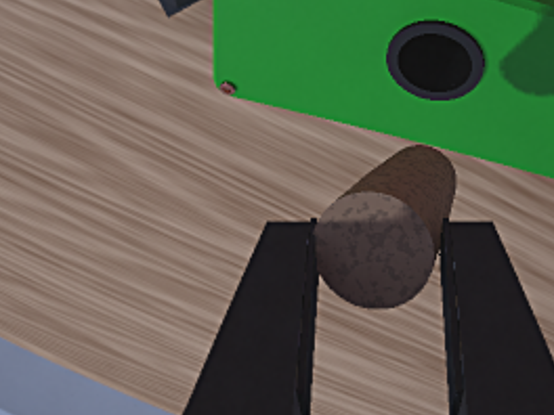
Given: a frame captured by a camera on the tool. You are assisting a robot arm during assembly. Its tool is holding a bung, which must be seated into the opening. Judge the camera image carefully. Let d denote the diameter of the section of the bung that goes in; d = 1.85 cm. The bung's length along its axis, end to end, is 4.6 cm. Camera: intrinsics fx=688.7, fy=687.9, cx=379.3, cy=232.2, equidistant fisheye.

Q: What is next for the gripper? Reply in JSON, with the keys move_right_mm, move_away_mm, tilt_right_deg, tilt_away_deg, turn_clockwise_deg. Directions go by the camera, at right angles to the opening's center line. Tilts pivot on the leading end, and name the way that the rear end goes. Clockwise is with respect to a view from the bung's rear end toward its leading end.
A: {"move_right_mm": -2.1, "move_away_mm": -0.2, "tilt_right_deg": 7, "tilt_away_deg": 33, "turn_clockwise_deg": 0}
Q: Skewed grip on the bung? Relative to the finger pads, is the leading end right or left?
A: right
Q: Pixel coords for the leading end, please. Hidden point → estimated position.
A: [420, 180]
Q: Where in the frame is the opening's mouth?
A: [434, 63]
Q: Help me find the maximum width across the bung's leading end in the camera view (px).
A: 73
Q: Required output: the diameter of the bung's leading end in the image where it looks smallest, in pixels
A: 69
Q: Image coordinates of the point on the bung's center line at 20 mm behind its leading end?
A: [403, 206]
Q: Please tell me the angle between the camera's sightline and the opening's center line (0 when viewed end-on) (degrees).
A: 39
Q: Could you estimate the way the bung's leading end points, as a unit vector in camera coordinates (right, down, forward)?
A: [0.22, -0.32, 0.92]
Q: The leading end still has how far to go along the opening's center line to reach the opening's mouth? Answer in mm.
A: 40.5 mm
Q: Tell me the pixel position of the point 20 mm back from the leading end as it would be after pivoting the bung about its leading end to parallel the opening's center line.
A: [405, 254]
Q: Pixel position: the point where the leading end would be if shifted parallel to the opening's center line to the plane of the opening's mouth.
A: [442, 66]
